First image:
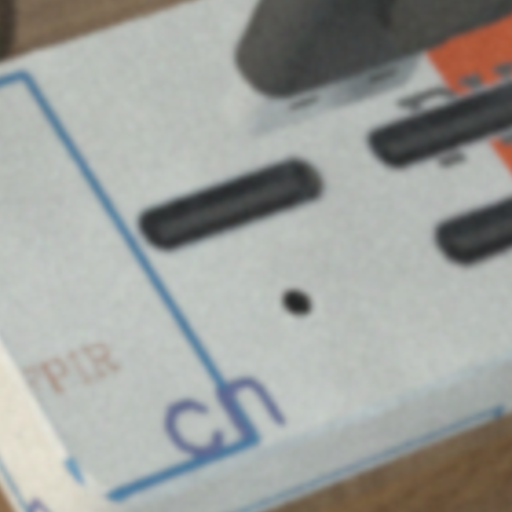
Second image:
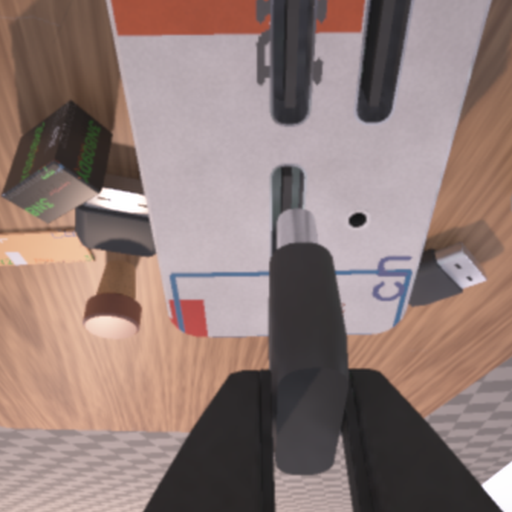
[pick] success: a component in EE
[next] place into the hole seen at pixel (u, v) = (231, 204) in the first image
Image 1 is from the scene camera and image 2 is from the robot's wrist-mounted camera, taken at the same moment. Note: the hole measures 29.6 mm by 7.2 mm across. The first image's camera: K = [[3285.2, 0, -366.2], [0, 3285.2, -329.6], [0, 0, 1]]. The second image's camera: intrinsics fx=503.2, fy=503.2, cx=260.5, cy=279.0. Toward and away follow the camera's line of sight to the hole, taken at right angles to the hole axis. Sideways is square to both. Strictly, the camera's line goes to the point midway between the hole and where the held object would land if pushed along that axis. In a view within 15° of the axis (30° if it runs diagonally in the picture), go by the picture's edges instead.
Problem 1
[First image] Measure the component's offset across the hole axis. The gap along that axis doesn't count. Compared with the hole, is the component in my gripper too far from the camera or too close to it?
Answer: It's too far from the camera.
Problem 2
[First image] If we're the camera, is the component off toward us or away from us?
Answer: away from us
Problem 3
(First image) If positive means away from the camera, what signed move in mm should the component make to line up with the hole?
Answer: -5 mm
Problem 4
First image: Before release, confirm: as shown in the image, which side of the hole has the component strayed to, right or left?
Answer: Right
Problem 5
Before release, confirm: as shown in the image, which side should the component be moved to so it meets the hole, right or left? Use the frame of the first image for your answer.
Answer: Left
